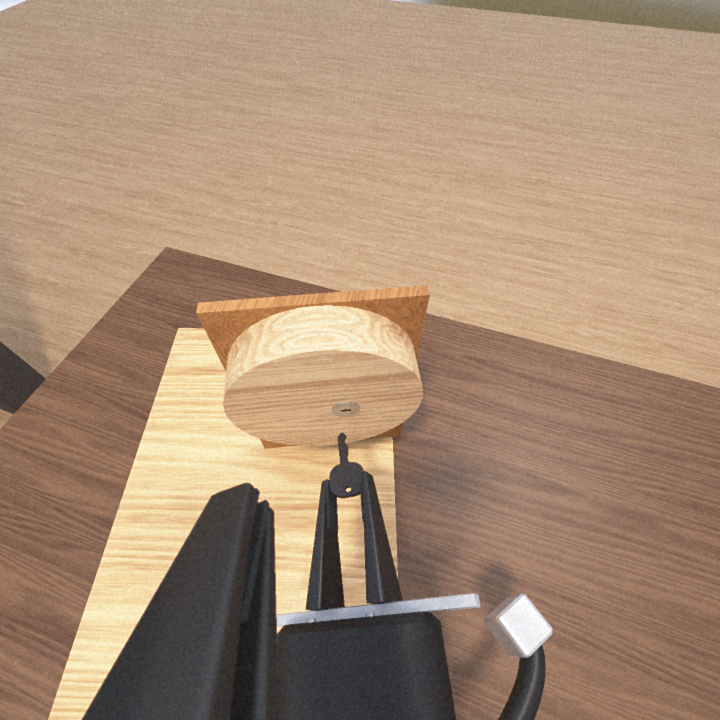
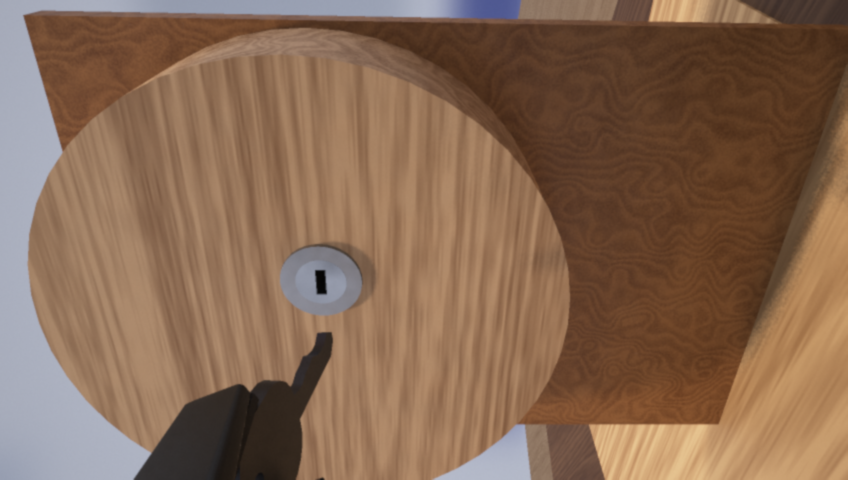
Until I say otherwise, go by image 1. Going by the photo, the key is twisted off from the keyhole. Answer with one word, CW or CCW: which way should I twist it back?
CW
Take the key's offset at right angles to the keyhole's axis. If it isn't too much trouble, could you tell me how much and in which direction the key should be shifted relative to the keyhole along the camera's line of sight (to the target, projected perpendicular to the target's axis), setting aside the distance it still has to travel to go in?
4 mm toward the camera
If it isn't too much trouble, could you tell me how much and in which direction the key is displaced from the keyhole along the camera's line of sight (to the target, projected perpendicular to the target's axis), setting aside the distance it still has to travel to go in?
4 mm away from the camera
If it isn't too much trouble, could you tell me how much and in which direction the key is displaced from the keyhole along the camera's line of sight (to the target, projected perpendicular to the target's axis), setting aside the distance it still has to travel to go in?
4 mm away from the camera
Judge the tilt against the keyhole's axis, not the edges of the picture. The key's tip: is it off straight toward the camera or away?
Away, by 11°.
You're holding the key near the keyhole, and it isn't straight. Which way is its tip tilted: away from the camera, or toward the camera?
away
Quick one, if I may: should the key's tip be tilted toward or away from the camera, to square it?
Toward
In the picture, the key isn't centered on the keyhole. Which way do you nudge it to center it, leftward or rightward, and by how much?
Rightward, 4 mm
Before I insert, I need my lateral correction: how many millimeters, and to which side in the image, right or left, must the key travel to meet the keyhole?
4 mm, right
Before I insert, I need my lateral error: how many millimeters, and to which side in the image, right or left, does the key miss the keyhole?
4 mm, left
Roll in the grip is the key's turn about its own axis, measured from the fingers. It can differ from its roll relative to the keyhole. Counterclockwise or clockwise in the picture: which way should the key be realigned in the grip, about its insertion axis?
counterclockwise
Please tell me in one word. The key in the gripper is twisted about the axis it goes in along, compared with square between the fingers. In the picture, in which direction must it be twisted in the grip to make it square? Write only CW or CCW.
CCW
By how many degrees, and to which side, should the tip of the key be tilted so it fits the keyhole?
2° to the right
